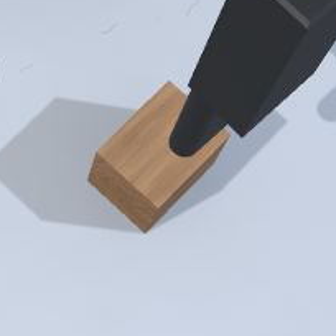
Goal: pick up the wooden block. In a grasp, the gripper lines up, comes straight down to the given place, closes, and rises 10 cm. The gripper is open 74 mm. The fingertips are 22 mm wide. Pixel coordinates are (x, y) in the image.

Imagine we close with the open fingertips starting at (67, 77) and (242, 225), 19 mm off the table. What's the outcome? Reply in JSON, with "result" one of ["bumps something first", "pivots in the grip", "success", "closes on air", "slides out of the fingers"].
{"result": "success"}
